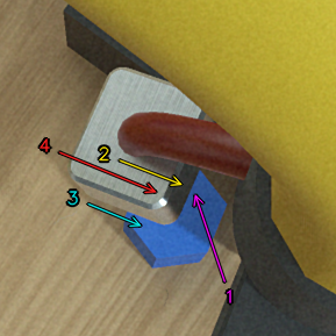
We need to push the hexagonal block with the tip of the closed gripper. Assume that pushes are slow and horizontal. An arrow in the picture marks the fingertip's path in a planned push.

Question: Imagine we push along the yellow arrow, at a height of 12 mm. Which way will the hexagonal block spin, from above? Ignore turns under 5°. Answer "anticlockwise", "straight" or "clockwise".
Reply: clockwise
